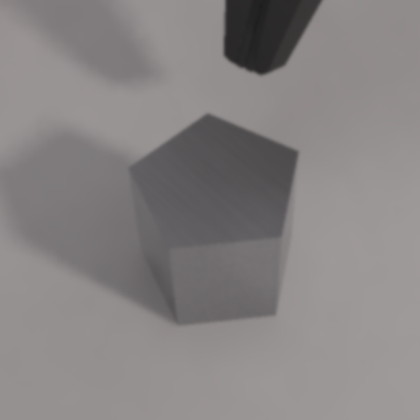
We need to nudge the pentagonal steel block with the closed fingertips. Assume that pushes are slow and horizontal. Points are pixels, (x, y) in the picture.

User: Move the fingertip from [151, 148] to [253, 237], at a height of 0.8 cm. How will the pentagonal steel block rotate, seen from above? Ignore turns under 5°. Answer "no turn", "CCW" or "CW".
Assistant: CW
